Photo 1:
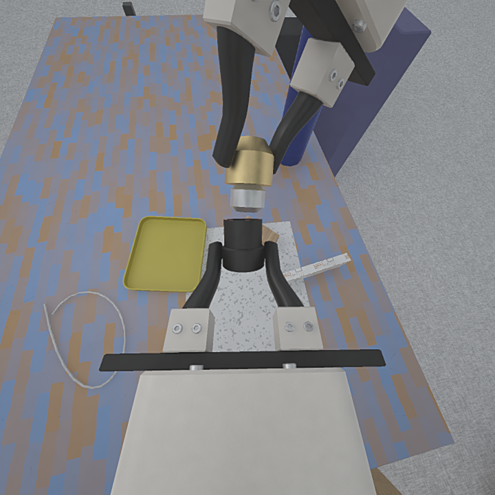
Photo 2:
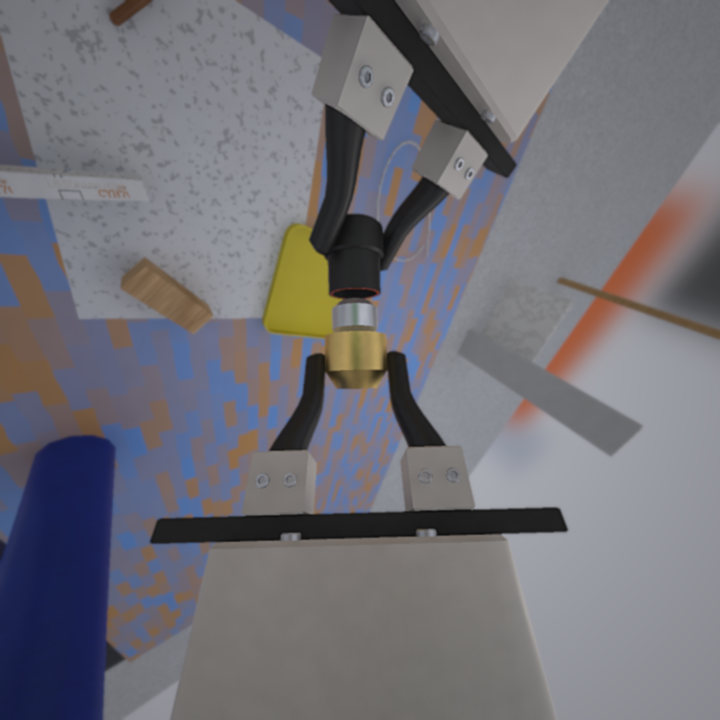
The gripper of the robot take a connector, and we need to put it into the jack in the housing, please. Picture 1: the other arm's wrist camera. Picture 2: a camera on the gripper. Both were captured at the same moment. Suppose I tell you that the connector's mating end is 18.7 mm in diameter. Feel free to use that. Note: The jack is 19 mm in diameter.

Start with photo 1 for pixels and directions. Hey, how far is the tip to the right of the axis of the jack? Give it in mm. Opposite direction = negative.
+2
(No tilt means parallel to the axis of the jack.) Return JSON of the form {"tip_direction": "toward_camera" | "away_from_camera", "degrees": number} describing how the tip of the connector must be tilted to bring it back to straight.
{"tip_direction": "toward_camera", "degrees": 4}
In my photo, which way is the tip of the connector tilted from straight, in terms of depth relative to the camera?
Away from the camera
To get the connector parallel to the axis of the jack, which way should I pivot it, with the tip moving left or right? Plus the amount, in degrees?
Right, 3°
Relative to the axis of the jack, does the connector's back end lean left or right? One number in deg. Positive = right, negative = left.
+3
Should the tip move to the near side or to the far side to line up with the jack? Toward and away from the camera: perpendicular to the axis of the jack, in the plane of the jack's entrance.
Far side
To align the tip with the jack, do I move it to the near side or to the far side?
Far side
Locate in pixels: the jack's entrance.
(242, 219)
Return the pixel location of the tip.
(247, 211)
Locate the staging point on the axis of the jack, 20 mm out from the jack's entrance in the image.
(242, 182)
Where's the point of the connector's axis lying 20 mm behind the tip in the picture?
(248, 173)
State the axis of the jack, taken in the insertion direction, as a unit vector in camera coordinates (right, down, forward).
[0.01, 0.98, 0.20]
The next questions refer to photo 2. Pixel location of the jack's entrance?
(354, 294)
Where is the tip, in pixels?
(354, 302)
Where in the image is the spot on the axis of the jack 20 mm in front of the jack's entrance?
(356, 341)
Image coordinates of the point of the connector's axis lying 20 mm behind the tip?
(355, 351)
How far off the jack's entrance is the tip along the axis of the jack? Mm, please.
4 mm
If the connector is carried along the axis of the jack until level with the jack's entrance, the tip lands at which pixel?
(354, 292)
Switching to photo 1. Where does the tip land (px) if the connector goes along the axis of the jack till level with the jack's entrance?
(247, 219)
